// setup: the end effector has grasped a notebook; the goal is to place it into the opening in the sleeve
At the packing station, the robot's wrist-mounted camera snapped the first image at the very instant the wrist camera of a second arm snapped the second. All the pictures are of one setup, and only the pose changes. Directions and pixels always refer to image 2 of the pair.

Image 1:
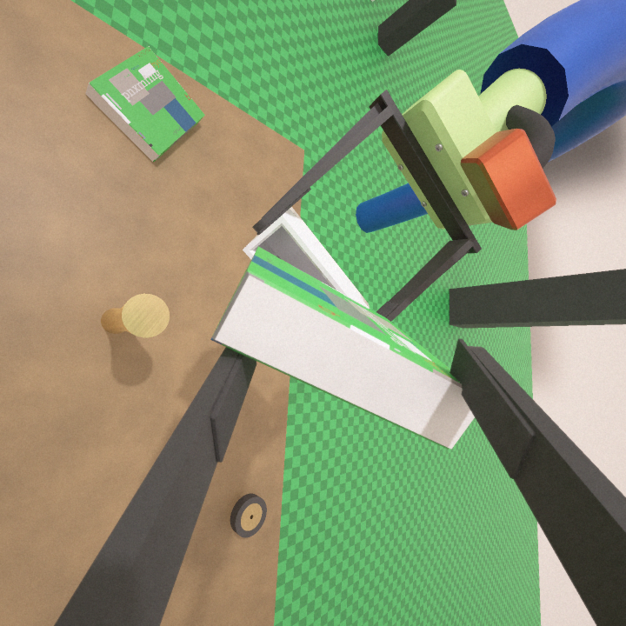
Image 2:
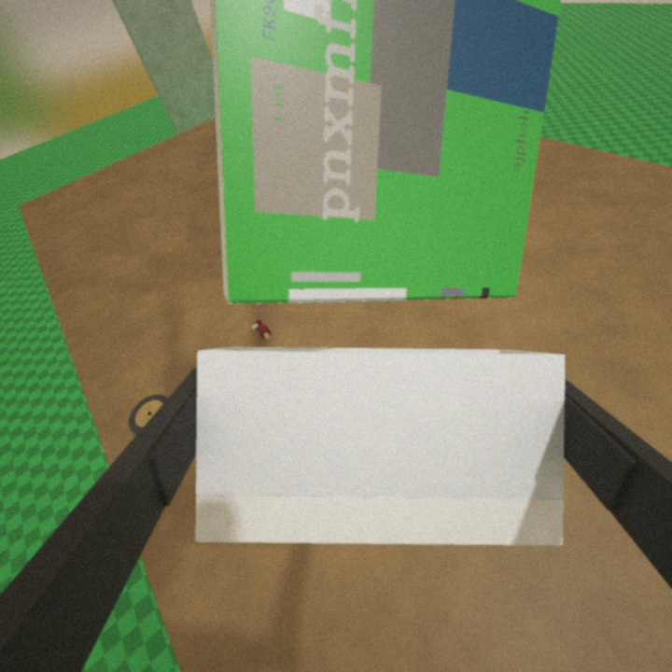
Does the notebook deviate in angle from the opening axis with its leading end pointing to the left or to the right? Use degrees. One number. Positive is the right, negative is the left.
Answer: -3

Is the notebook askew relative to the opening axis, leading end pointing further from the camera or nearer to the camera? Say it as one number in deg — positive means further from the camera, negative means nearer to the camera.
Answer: +13

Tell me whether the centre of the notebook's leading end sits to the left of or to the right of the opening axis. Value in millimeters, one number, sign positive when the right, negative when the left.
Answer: +0.6

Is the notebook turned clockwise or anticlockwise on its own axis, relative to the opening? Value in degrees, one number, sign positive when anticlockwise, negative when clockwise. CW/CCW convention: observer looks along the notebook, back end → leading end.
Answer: +21

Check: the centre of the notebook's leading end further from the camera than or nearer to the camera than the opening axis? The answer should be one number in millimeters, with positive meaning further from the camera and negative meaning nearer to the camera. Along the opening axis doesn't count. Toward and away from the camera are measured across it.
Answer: -3.1

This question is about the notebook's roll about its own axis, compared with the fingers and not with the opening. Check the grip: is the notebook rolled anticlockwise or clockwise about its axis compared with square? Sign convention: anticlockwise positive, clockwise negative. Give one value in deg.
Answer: -28
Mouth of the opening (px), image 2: [374, 350]
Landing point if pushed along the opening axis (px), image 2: [376, 350]
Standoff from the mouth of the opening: 16.4 mm

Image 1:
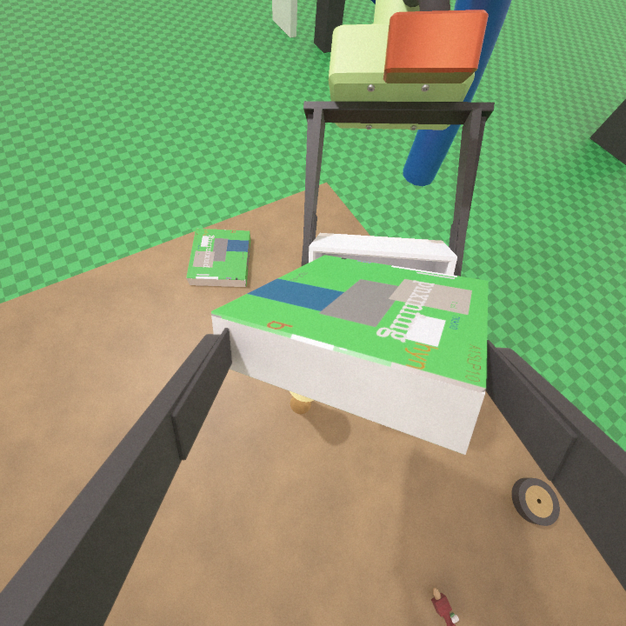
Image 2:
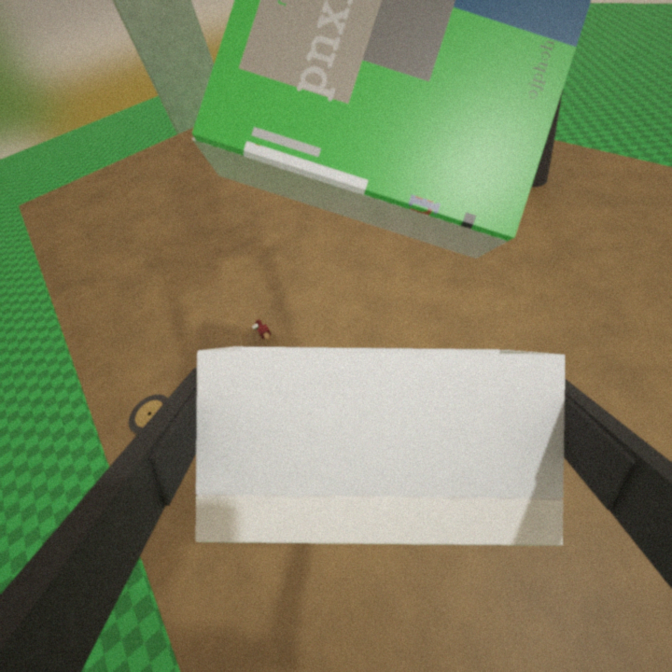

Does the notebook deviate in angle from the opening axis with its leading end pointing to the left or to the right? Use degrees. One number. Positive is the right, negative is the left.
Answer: -17

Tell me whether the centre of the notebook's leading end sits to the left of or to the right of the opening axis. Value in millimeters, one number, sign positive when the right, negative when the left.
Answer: -7.6

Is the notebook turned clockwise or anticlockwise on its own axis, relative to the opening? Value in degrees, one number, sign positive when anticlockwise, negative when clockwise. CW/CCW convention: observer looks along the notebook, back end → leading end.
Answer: 0

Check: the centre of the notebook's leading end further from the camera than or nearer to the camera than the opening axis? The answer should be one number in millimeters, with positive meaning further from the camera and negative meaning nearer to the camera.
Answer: -8.2

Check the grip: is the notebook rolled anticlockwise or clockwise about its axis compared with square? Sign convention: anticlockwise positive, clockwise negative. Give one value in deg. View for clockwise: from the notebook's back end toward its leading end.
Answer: 0
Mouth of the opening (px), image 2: [374, 350]
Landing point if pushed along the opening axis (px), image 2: [348, 351]
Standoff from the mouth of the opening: 41.8 mm
